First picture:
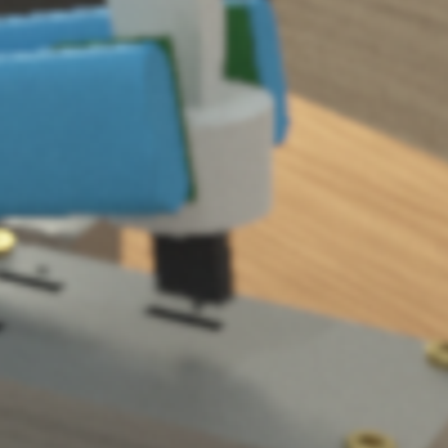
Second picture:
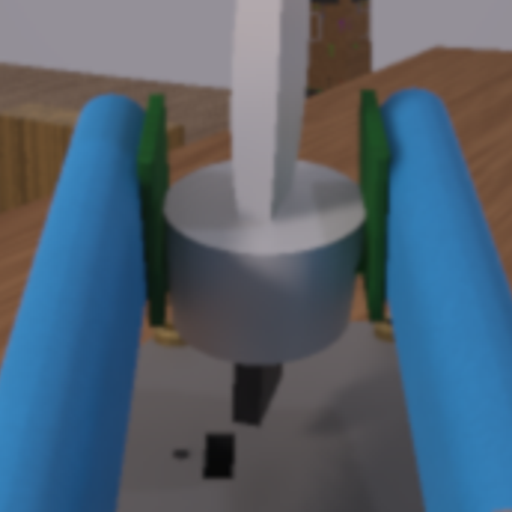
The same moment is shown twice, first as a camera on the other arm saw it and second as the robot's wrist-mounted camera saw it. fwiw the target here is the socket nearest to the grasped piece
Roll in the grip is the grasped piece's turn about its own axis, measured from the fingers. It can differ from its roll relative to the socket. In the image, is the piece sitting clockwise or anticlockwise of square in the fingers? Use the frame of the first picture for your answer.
clockwise
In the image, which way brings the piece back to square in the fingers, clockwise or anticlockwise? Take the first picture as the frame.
anticlockwise
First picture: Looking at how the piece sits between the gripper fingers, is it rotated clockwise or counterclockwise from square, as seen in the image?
Clockwise
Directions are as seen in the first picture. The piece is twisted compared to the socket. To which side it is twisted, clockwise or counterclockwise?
Clockwise
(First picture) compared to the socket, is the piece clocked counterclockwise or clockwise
clockwise
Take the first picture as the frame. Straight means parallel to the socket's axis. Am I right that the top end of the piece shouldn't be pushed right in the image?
No
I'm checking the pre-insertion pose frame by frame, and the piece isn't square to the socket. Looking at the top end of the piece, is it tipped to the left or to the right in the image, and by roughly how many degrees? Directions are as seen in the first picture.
To the left, about 8°
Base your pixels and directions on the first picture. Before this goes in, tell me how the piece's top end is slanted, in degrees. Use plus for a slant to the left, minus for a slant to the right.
+8°
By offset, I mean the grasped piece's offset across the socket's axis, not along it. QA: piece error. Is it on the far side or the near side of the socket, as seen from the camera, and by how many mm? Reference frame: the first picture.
Near side, 5.8 mm
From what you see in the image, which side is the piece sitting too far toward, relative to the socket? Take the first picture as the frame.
The right
